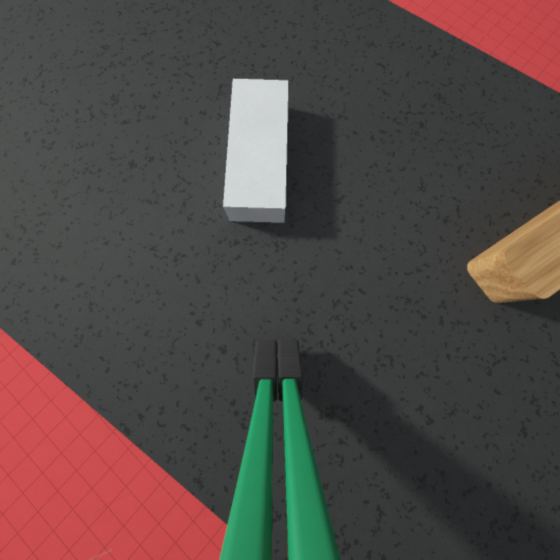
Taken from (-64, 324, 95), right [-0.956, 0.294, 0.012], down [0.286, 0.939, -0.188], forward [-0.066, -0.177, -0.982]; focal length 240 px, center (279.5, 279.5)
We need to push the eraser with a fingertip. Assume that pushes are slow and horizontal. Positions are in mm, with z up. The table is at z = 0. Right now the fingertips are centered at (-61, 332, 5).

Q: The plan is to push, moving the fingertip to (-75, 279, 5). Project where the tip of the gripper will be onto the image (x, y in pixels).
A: (271, 209)

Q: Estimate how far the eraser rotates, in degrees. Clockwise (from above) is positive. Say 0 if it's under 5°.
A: 0
